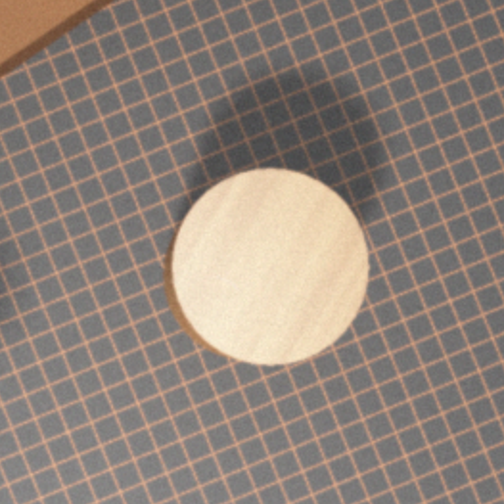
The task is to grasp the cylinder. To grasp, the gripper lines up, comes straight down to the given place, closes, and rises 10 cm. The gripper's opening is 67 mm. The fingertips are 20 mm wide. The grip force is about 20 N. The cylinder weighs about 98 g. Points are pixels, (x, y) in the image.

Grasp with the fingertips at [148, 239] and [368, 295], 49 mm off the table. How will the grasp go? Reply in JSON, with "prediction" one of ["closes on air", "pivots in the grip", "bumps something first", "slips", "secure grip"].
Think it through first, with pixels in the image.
Way in: clear.
The fingers overlap it by 19 mm from their tips.
Width at the pads: 55 mm
Once gripped, the pads press on it head-on.
Weight: about 98 g
Center of mass: [258, 271], 0 mm horizontally from the middle of where it's gripped
The pads can hold that.
Answer: {"prediction": "secure grip"}
